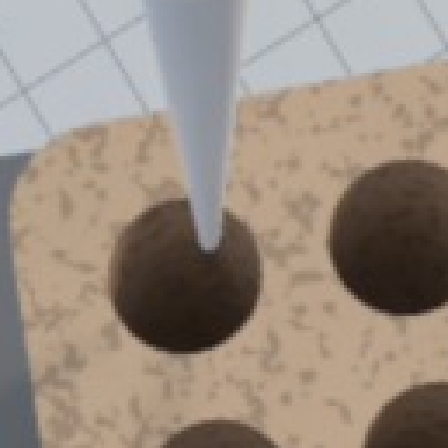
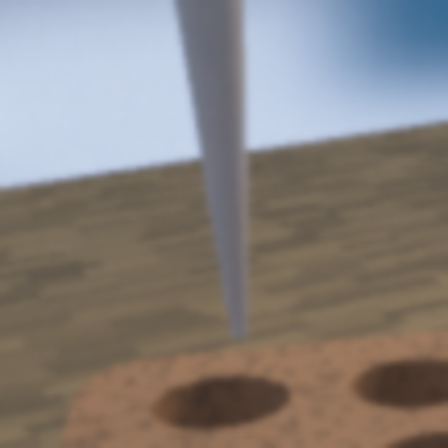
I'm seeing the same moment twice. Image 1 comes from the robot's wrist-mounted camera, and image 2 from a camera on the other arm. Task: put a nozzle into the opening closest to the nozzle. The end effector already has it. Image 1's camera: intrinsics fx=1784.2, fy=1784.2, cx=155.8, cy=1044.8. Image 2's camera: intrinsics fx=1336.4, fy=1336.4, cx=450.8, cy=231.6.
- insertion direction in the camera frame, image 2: [0.05, 0.96, 0.26]
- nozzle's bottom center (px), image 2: (239, 335)
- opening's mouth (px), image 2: (221, 401)
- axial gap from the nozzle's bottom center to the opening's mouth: 0.0080 m
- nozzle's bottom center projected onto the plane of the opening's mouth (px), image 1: (211, 274)
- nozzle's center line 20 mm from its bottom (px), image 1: (204, 142)
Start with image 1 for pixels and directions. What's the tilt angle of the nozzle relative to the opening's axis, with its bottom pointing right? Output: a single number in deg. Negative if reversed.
0
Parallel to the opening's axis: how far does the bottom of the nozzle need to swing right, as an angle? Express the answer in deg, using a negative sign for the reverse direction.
0
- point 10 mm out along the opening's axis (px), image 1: (180, 234)
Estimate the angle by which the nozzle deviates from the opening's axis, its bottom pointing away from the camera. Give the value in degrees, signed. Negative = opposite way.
0
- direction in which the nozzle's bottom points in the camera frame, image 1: [0.05, -0.01, 1.00]
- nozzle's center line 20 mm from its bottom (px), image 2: (224, 168)
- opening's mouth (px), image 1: (184, 276)
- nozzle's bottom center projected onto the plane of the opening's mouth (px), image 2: (245, 399)
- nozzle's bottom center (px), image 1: (209, 240)
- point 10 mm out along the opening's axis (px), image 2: (213, 321)
